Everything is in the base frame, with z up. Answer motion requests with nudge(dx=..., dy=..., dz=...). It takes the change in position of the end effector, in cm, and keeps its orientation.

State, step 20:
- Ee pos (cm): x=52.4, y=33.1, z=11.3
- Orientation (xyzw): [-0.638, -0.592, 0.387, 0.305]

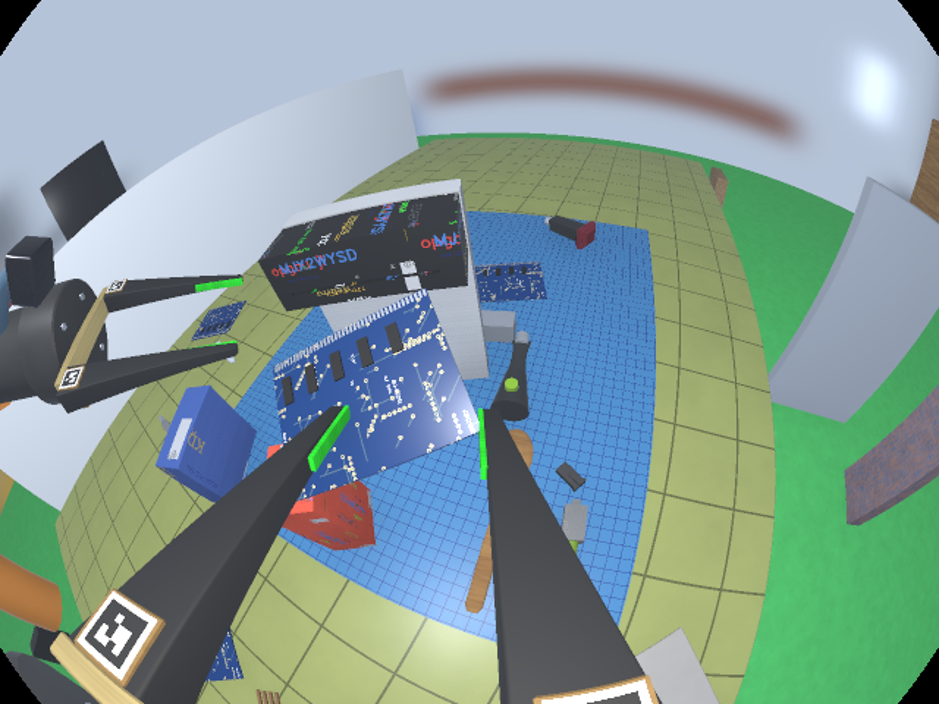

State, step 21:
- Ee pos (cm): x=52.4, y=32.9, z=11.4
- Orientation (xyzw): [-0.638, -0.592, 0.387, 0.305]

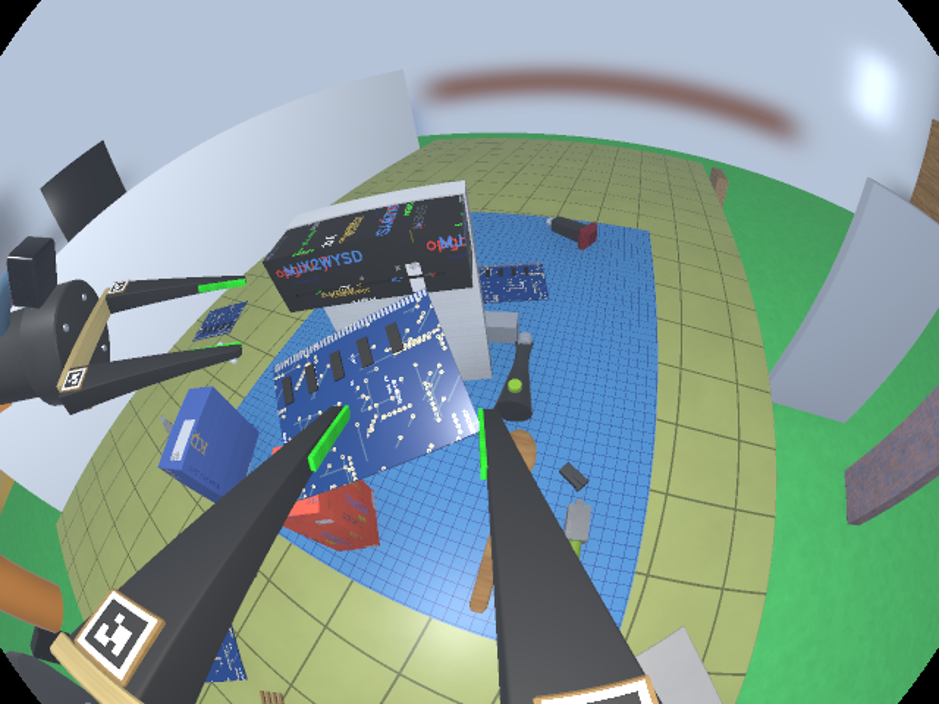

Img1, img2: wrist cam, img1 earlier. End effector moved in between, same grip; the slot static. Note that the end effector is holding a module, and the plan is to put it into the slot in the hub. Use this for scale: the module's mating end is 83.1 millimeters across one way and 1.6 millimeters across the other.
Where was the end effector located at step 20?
x=52.4, y=33.1, z=11.3
